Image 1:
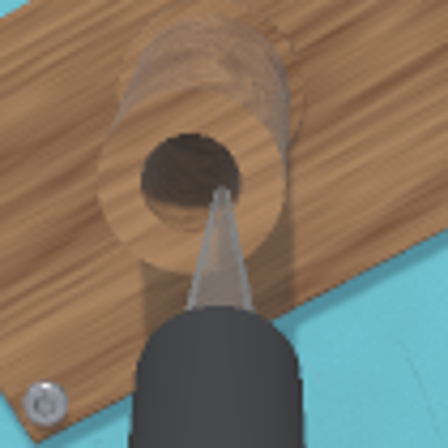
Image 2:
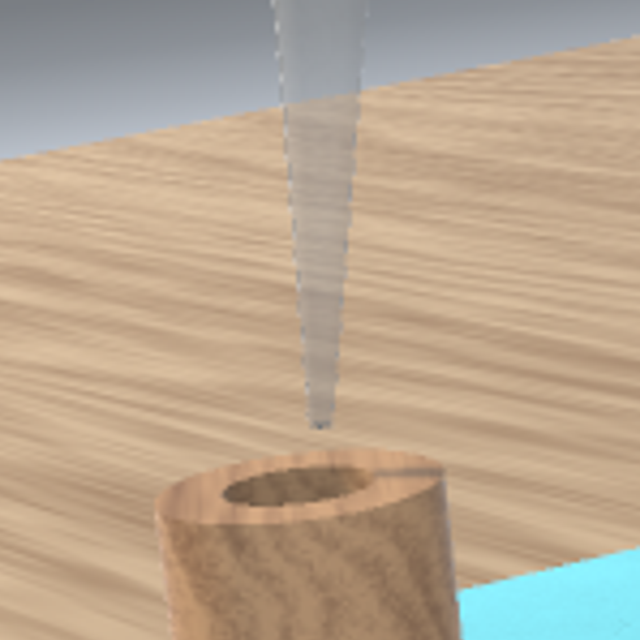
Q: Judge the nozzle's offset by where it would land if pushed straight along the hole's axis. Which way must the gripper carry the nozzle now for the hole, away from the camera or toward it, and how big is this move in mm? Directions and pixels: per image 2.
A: Toward the camera, 3.2 mm.

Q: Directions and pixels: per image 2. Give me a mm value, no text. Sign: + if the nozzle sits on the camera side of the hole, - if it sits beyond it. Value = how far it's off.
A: -3.2

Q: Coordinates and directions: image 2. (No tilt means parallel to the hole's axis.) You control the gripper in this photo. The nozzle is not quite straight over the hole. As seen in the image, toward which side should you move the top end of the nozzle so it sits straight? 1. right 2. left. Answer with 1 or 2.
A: 2

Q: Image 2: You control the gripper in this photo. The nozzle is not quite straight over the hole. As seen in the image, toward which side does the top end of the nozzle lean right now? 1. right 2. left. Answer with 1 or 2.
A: 1

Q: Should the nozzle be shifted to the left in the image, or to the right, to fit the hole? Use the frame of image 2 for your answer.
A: It should be shifted to the left.
